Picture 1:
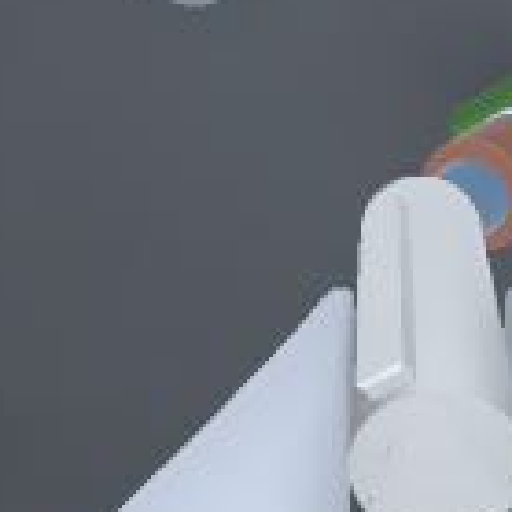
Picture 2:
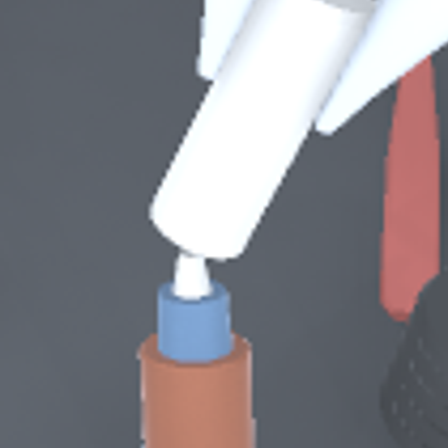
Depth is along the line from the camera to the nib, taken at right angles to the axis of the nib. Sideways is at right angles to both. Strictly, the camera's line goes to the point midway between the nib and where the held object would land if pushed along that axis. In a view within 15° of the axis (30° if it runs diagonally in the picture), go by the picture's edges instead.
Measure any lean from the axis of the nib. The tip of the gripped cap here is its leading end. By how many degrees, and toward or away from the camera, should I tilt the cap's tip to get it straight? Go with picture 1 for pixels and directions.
17 degrees, toward the camera.
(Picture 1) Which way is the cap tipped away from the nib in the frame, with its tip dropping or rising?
rising
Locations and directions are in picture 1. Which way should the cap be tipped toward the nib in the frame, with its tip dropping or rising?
dropping
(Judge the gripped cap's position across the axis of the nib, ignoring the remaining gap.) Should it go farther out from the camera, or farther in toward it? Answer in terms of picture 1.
Farther out from the camera, 1.6 mm.
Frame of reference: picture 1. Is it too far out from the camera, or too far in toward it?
Too far in toward the camera, 1.6 mm.
